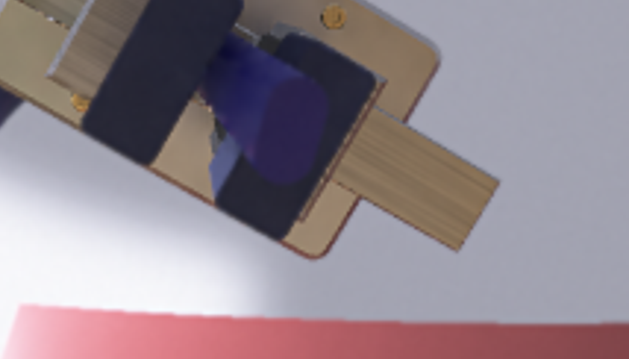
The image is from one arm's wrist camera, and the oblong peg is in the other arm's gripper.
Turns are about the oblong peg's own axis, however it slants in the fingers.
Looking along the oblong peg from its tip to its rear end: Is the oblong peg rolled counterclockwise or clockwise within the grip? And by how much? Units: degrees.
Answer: counterclockwise, 15°
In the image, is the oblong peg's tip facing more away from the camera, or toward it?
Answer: toward
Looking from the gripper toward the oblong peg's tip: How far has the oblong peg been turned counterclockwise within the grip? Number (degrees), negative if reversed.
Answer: -15
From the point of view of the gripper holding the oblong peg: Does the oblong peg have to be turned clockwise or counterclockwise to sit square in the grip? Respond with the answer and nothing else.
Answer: counterclockwise
